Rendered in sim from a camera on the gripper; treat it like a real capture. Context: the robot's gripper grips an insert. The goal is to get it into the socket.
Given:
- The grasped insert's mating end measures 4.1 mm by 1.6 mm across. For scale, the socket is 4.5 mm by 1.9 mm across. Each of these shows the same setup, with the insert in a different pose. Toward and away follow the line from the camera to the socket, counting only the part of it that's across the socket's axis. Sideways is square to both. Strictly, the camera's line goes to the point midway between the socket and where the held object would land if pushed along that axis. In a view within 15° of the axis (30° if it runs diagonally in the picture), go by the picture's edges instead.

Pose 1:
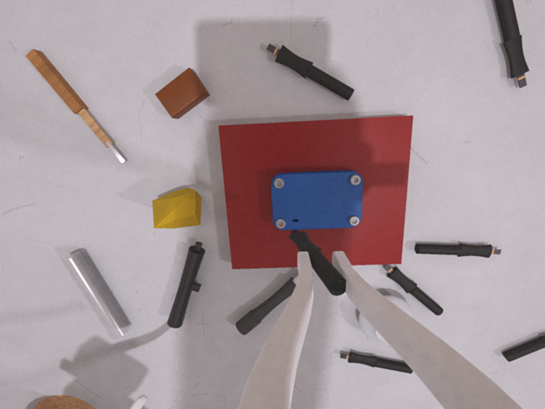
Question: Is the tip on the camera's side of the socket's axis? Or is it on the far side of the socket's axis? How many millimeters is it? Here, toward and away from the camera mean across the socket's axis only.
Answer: 1 mm to the camera's side
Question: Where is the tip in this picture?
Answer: (294, 230)
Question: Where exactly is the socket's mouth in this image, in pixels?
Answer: (295, 220)
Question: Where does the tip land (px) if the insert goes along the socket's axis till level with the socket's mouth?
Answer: (292, 219)
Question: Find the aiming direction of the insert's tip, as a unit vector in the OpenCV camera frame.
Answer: [-0.19, -0.24, 0.95]

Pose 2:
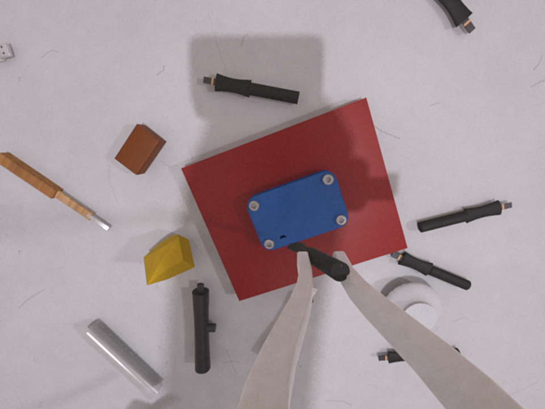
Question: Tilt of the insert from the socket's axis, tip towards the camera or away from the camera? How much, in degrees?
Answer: 11 deg away
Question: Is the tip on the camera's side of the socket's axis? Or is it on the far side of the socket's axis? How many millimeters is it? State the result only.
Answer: 1 mm to the camera's side
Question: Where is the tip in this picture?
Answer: (292, 244)
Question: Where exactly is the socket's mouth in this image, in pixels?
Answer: (282, 236)
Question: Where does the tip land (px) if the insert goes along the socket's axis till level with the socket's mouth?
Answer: (291, 235)
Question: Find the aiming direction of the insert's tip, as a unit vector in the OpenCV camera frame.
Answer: [-0.21, -0.02, 0.98]

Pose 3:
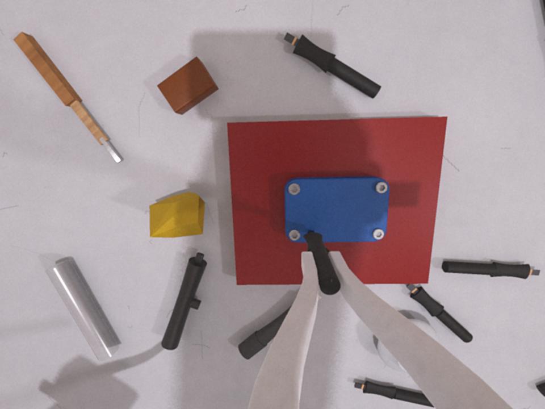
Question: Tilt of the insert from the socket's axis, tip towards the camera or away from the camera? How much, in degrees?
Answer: 0 deg
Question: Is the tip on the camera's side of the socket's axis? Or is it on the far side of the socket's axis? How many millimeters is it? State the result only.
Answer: 0 mm
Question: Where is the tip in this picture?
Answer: (311, 231)
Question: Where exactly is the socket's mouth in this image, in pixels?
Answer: (311, 231)
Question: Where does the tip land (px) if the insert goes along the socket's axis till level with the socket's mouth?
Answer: (311, 231)
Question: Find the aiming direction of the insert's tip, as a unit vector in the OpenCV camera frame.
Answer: [0.03, -0.22, 0.97]

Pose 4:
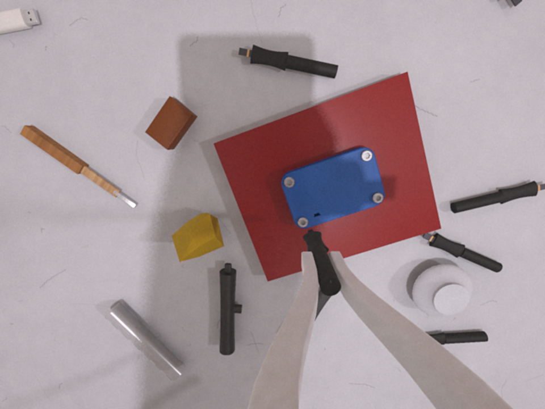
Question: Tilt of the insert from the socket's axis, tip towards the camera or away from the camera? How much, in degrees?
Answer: 0 deg
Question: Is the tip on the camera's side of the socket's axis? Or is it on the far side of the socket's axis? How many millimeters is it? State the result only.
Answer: 3 mm to the far side
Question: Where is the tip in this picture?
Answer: (310, 230)
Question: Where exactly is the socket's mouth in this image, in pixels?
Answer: (316, 214)
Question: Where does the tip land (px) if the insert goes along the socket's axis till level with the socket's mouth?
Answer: (307, 223)
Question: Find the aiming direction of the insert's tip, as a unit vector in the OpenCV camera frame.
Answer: [0.02, -0.24, 0.97]

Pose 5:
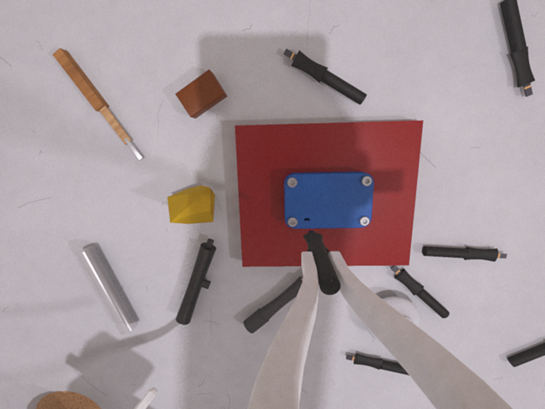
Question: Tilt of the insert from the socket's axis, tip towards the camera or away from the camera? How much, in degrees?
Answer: 0 deg
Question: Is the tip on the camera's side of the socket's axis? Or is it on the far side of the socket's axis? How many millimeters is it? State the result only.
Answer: 0 mm
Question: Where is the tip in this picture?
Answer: (311, 231)
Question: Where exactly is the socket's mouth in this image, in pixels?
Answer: (307, 219)
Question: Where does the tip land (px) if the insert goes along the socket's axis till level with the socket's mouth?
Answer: (307, 219)
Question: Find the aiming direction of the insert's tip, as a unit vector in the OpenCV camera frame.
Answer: [0.03, -0.22, 0.97]

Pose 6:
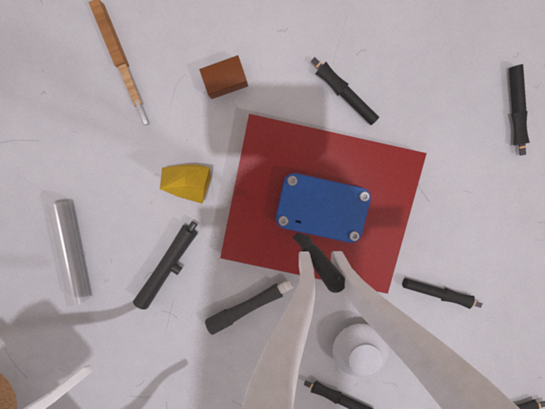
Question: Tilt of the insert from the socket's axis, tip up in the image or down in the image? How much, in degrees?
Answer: 5 deg up
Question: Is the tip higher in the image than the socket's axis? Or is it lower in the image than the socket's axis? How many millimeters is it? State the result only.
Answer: 4 mm lower
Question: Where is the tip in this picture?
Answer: (298, 234)
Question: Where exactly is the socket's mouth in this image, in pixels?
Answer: (298, 221)
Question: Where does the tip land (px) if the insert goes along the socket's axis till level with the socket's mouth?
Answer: (295, 226)
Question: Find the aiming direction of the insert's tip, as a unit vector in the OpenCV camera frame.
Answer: [-0.13, -0.19, 0.97]

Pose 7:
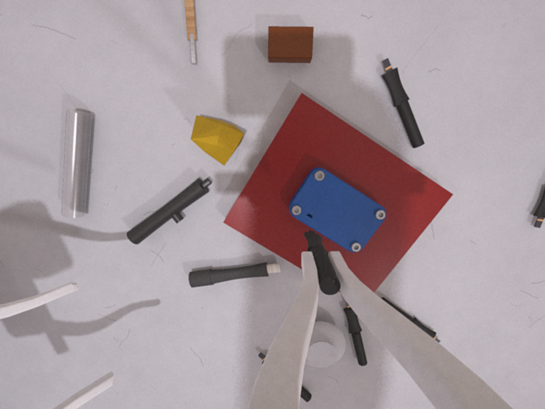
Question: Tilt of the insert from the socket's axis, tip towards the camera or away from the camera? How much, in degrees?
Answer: 0 deg
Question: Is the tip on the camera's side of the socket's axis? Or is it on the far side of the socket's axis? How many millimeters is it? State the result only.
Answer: 2 mm to the far side
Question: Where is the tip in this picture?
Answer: (311, 231)
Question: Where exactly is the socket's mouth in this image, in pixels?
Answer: (309, 215)
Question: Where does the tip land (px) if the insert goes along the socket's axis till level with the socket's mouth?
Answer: (307, 220)
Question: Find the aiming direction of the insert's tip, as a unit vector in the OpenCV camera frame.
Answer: [0.03, -0.22, 0.97]

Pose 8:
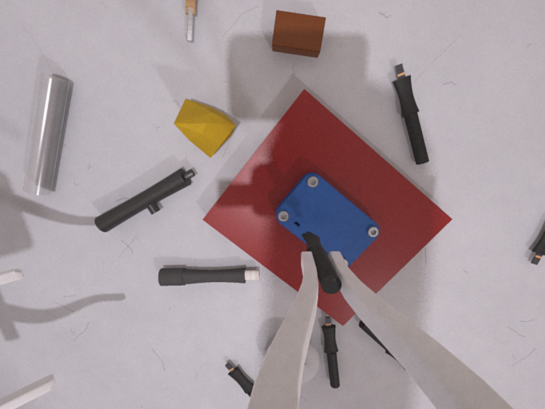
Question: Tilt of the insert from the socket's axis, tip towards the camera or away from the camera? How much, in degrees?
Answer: 1 deg away
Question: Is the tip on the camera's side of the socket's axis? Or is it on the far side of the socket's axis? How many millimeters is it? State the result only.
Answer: 5 mm to the far side
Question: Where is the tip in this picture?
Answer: (309, 232)
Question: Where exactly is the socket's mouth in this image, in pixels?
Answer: (297, 223)
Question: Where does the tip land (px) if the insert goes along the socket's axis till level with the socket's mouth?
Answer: (307, 228)
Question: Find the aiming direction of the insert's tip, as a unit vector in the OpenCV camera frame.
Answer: [0.00, -0.21, 0.98]
